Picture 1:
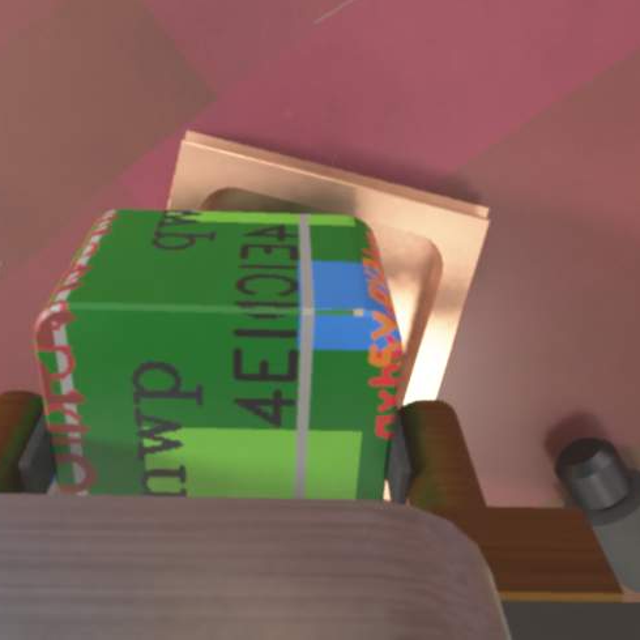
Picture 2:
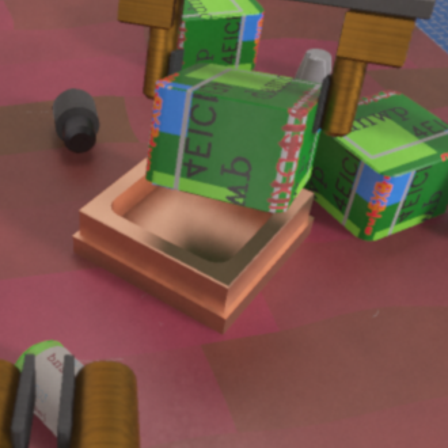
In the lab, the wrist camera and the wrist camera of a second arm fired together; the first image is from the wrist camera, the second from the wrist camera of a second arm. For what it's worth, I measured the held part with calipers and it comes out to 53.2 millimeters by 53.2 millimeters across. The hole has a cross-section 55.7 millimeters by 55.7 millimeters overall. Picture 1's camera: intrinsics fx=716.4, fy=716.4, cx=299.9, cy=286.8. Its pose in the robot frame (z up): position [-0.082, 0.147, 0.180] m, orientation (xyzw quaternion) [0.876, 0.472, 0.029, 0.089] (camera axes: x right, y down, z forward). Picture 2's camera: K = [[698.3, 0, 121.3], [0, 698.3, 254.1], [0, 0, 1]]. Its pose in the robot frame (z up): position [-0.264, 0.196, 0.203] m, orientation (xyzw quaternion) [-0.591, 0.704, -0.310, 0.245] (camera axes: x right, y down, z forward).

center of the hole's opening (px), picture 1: [297, 330]
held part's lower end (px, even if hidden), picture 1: [235, 334]
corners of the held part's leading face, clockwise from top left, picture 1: [93, 210], [375, 218], [354, 437], [116, 433]
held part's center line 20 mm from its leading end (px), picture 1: [228, 394]
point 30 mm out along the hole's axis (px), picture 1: [292, 370]
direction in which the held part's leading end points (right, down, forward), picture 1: [-0.02, -0.47, 0.88]
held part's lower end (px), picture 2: [230, 177]
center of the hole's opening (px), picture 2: [199, 201]
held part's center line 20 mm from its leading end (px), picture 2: [238, 127]
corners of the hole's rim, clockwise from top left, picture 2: [103, 208], [180, 146], [291, 194], [222, 268]
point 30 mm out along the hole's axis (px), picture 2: [206, 139]
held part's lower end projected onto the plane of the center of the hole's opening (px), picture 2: [224, 214]
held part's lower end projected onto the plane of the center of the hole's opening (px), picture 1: [245, 314]
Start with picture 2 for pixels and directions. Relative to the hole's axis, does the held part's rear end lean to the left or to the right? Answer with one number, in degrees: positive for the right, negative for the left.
1
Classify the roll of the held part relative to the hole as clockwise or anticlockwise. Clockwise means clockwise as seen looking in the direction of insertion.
anticlockwise
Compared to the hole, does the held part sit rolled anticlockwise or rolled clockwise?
anticlockwise
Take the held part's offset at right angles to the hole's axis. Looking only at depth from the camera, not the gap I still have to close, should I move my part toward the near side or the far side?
Toward the far side.
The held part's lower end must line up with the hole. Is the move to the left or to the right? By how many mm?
10.7 mm left
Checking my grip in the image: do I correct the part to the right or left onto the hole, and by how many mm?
Left, 10.7 mm
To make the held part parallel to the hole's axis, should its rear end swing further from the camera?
no
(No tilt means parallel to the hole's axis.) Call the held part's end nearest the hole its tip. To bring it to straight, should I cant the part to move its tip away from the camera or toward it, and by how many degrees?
Tip away from the camera, 18°
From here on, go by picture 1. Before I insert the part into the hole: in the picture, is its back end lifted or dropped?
Dropped
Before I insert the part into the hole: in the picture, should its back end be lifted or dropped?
Lifted
